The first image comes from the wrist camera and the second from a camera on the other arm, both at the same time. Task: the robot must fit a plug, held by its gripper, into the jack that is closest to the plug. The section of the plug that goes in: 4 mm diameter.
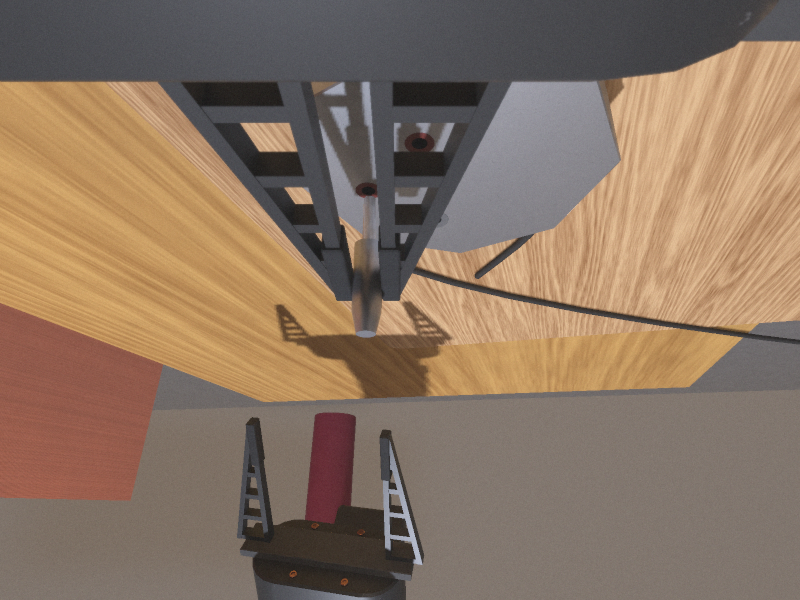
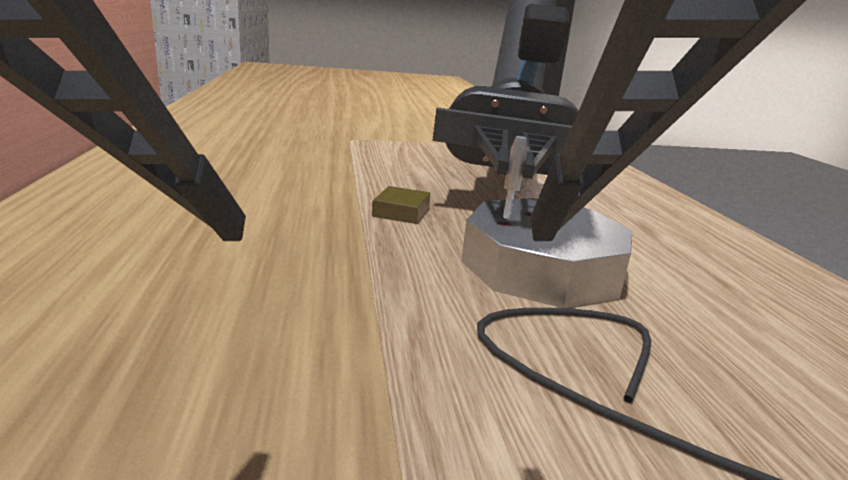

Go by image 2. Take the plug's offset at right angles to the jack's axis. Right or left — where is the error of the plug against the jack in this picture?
Right
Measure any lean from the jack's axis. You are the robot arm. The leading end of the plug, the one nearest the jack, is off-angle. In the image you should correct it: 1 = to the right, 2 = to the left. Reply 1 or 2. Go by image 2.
1
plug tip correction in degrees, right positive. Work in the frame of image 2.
1.6
